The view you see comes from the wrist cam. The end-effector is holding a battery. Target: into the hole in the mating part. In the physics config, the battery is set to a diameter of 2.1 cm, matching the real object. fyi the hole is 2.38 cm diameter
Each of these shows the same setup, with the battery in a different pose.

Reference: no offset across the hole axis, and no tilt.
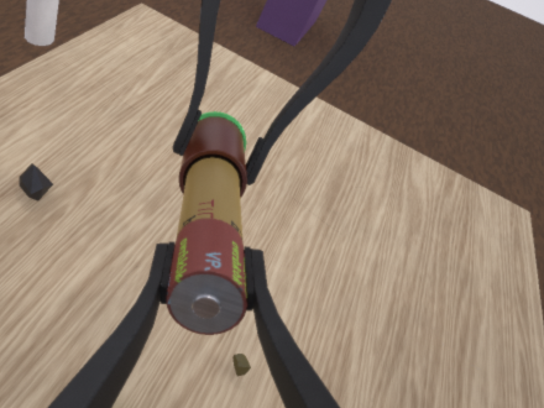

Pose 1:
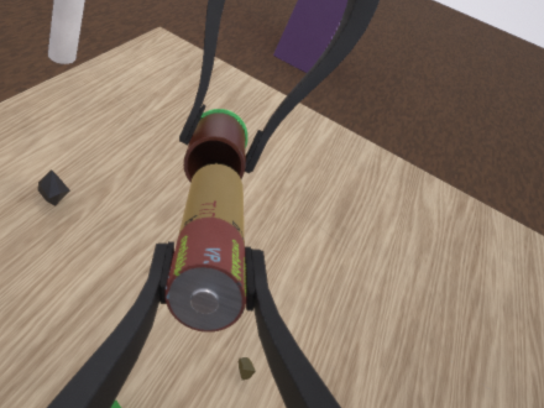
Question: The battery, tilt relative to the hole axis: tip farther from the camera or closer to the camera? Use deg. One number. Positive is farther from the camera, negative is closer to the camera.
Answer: 0
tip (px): (216, 188)
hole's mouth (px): (213, 165)
